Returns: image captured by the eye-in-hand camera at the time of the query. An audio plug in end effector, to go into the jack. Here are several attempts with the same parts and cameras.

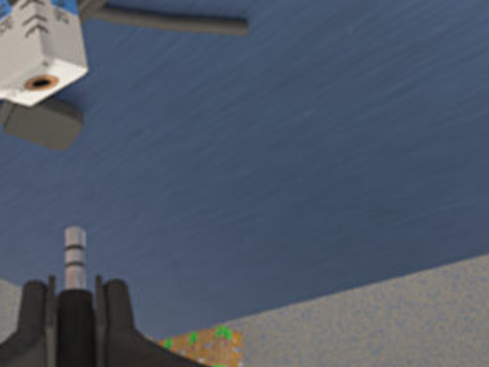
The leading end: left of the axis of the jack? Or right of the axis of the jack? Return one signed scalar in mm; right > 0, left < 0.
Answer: 1.6

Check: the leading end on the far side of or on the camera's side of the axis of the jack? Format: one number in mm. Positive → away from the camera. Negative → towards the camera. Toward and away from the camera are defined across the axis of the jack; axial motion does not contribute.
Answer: 0.2

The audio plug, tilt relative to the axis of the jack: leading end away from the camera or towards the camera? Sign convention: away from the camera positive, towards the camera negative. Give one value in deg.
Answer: 19
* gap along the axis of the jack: 29.5 mm

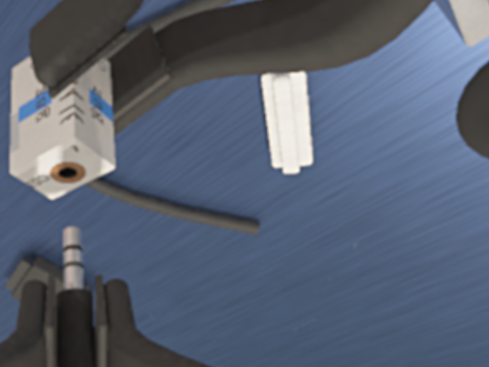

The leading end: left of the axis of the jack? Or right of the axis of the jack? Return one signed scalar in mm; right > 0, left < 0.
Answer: 0.7

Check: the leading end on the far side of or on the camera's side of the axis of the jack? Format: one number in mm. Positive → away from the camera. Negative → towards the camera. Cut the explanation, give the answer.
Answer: 2.1

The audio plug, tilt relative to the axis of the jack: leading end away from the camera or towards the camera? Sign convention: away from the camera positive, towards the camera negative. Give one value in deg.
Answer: 0
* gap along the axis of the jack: 11.5 mm
